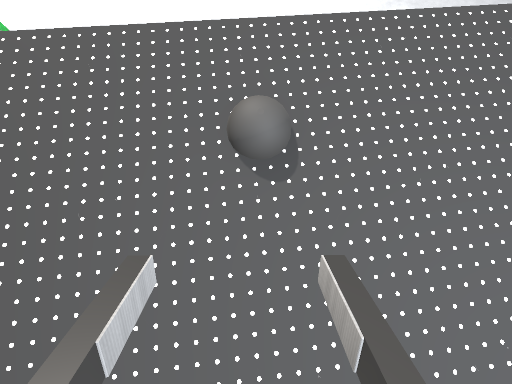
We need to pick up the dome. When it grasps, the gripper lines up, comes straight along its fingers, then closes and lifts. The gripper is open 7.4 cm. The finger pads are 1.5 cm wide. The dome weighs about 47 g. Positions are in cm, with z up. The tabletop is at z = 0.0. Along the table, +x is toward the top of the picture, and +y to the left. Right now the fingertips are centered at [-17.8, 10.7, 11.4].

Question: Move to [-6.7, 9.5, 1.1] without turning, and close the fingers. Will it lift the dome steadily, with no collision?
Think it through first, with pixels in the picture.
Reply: Open fingertips: [218, 144] and [294, 145]
Their height above the table: 1.1 cm
Way in: clear.
The fingers overlap it by 1.2 cm from their tips.
They meet a corner or a slope.
That's too steep for friction to hold.
Answer: No
